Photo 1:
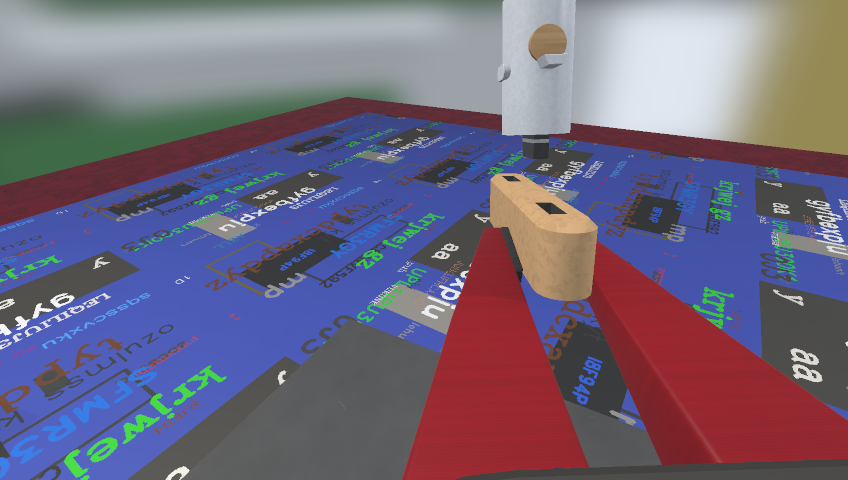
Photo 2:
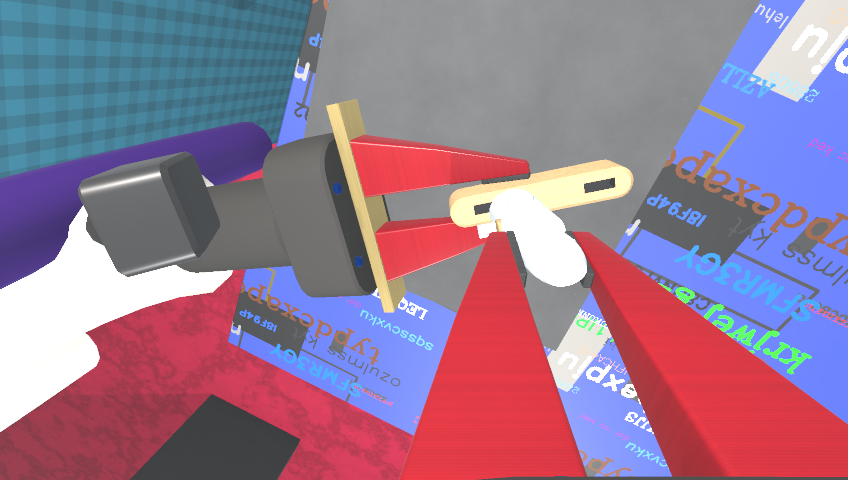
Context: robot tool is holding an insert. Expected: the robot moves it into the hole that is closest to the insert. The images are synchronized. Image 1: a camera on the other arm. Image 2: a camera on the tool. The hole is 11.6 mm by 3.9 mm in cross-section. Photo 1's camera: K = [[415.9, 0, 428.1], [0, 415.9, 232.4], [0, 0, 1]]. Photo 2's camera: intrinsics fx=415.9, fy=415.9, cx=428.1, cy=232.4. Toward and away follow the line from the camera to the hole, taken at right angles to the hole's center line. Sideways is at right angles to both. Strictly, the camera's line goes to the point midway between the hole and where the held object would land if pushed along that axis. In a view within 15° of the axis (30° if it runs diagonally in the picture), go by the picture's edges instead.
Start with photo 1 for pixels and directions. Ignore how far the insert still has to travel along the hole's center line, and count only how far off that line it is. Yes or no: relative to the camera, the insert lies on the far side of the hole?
Yes
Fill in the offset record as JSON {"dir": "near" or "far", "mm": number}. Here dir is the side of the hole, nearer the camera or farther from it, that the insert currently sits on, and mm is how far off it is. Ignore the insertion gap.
{"dir": "far", "mm": 6}
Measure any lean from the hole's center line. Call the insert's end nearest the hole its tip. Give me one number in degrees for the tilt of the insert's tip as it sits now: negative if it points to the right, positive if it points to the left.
-2°
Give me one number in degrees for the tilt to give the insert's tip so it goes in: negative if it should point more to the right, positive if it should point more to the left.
+2°
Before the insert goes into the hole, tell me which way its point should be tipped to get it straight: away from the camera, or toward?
Away
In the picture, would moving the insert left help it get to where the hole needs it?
No
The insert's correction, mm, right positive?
4 mm
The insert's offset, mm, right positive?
-4 mm
